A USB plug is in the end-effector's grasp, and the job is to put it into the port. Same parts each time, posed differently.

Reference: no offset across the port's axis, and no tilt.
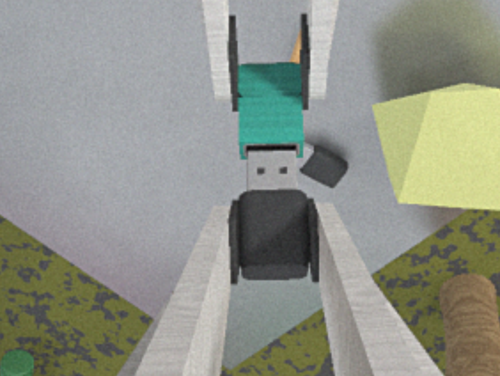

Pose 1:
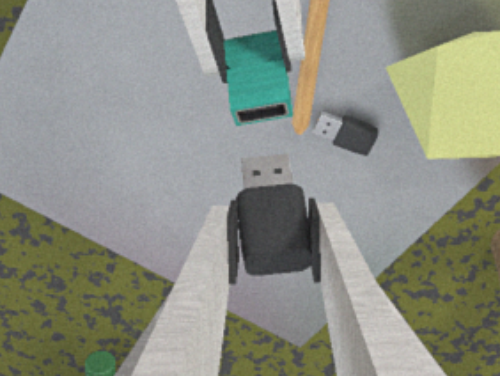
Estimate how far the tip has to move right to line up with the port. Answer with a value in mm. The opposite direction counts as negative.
0.5
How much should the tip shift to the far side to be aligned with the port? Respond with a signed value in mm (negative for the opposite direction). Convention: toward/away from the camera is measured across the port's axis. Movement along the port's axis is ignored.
4.1
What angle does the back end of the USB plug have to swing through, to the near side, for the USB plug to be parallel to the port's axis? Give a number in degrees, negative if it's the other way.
-12
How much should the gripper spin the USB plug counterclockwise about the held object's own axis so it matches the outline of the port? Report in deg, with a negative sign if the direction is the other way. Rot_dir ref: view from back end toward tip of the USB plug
9
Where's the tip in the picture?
[265, 161]
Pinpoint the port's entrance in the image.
[262, 113]
